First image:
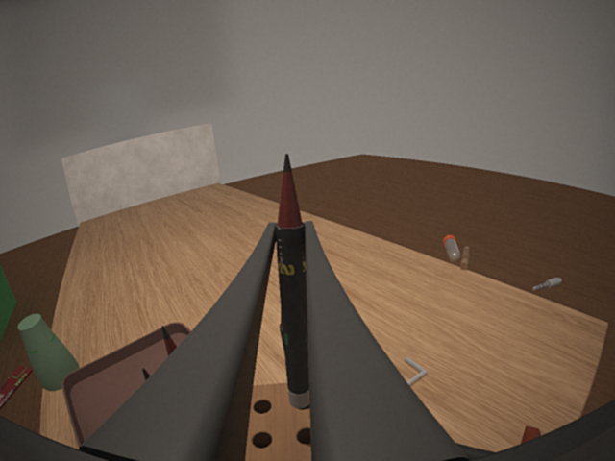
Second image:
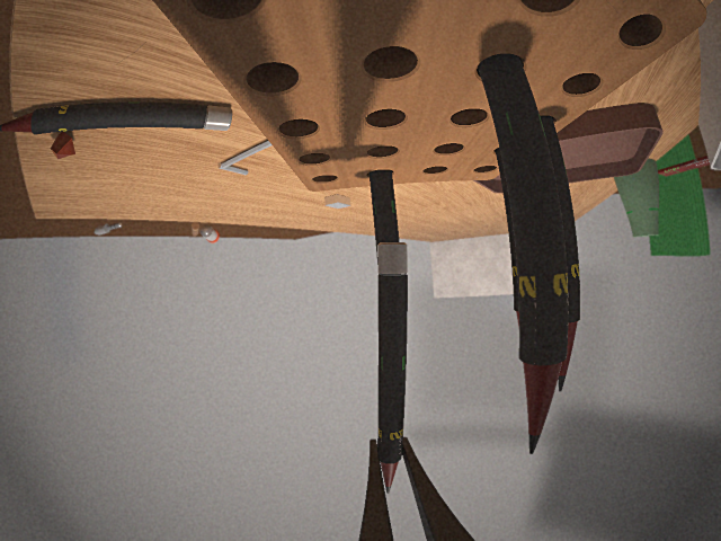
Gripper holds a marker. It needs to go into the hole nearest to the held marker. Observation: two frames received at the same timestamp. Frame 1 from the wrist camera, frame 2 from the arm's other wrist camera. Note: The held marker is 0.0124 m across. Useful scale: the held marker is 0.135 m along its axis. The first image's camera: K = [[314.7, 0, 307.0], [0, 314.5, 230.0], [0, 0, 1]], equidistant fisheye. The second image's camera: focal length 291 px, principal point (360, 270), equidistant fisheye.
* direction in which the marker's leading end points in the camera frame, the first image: [0.03, 0.95, 0.30]
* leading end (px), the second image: (392, 242)

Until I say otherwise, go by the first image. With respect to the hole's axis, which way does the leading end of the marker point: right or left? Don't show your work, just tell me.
left

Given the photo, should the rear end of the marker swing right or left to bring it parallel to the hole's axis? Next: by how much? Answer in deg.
5° left
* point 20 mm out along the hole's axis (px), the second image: (387, 196)
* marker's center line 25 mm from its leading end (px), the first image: (297, 371)
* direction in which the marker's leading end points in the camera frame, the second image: [-0.01, -1.00, -0.07]
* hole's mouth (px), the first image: (306, 435)
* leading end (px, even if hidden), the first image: (299, 401)
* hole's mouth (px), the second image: (382, 152)
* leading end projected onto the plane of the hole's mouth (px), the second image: (382, 152)
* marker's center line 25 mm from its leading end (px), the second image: (392, 302)
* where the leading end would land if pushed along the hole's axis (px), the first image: (306, 436)

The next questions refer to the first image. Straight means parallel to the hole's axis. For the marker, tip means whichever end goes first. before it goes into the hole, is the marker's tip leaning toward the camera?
yes

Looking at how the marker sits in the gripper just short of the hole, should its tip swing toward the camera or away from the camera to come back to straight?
Its tip should swing 3° away from the camera.

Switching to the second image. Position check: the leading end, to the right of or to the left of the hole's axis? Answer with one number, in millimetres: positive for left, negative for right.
0
